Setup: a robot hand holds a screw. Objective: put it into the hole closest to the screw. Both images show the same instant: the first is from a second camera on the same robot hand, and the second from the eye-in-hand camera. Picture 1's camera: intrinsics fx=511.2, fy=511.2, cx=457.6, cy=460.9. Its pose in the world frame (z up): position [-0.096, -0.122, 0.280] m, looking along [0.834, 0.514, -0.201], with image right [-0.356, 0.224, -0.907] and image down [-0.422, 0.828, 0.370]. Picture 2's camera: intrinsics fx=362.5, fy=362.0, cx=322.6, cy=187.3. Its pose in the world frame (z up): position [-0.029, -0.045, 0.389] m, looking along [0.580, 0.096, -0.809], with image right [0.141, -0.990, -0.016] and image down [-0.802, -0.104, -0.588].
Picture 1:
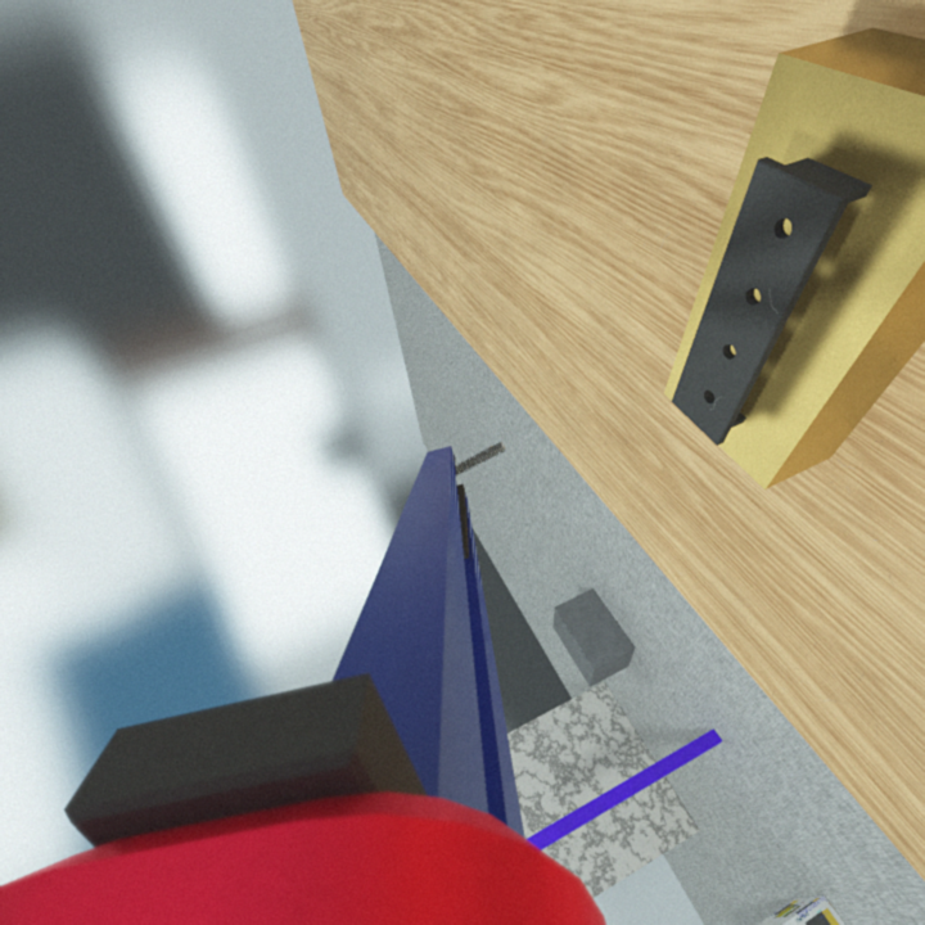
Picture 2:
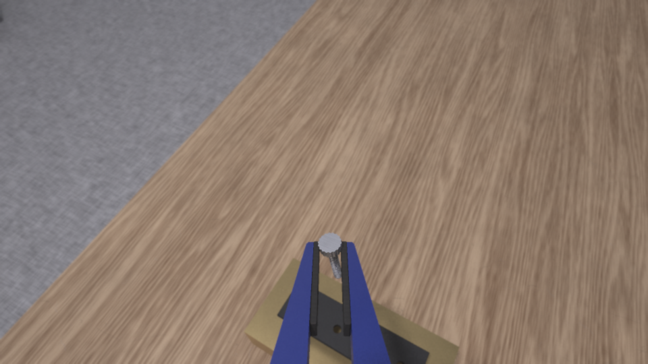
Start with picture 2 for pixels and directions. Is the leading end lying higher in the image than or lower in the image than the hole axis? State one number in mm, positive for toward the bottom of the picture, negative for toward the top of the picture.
-0.4
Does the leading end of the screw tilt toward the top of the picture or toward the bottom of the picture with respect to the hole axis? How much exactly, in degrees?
6° down
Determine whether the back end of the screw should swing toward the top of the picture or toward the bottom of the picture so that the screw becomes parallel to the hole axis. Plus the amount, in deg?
6° down
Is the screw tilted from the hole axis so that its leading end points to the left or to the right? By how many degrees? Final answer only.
8° right
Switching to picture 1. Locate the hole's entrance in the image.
(728, 351)
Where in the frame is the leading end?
(503, 446)
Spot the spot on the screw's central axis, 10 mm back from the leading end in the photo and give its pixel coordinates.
(475, 460)
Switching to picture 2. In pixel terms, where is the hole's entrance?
(337, 329)
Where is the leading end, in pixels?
(338, 275)
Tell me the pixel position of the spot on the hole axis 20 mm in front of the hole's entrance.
(337, 320)
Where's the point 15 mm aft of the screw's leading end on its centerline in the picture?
(333, 257)
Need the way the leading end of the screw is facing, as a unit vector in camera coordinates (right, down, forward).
[0.16, 0.66, 0.73]
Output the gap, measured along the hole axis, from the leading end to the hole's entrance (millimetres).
88.7
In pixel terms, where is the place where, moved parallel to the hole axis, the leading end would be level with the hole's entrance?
(335, 328)
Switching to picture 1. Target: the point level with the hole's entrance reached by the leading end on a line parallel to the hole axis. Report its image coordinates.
(728, 354)
